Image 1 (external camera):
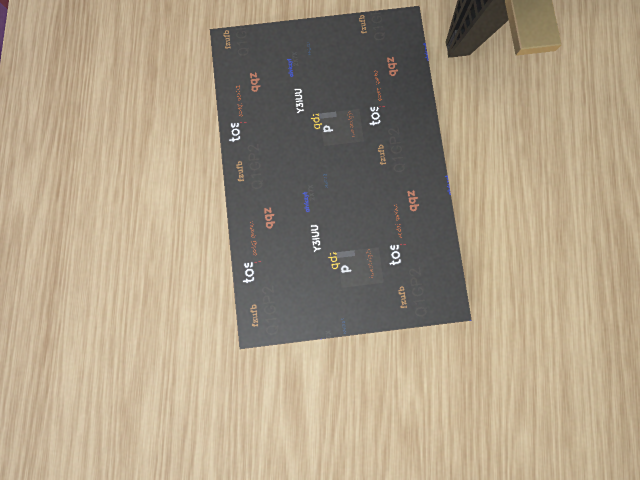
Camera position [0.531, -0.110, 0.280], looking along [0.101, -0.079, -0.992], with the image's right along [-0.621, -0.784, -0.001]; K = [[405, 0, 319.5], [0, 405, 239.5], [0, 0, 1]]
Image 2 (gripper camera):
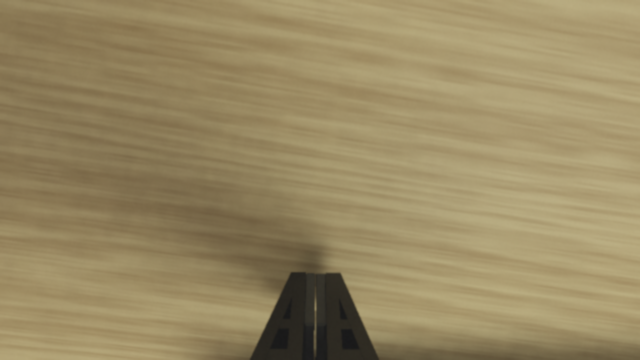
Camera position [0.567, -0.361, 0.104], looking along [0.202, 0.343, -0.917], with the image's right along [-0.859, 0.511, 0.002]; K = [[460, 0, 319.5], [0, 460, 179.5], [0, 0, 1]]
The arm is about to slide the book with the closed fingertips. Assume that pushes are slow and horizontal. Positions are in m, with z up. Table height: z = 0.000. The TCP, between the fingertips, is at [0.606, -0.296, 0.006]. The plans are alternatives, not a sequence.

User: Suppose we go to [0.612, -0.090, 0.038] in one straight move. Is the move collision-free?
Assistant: No.

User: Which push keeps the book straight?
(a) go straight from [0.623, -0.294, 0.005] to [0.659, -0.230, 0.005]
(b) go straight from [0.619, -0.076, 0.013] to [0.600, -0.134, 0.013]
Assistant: (b)

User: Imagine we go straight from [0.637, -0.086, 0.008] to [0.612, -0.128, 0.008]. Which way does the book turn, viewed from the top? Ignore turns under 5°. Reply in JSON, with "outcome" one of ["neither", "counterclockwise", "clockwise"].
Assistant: {"outcome": "neither"}

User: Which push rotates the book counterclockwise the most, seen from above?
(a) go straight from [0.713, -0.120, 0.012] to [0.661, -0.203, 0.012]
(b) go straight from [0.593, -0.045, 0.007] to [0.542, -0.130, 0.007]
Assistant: (b)

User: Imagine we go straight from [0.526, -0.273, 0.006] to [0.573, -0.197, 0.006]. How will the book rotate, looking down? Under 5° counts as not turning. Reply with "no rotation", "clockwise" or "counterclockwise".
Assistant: no rotation

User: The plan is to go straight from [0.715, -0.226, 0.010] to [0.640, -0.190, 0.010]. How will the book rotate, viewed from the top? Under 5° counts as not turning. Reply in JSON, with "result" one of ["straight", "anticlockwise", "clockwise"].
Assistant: {"result": "straight"}

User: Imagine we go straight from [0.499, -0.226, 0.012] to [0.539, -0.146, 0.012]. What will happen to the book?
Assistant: It slides, and turns clockwise by about 25° (seen from above).

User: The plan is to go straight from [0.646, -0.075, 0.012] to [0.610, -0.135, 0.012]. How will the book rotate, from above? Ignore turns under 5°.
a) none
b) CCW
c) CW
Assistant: a

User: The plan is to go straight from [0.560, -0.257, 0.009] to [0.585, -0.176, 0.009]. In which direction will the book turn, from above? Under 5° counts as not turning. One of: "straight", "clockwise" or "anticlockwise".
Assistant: straight

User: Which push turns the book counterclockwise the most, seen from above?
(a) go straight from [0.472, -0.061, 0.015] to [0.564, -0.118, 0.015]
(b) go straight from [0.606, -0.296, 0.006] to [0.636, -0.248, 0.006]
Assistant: (b)

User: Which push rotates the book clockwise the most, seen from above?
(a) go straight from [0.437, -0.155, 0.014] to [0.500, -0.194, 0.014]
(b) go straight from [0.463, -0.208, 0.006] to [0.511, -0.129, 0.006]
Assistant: (b)
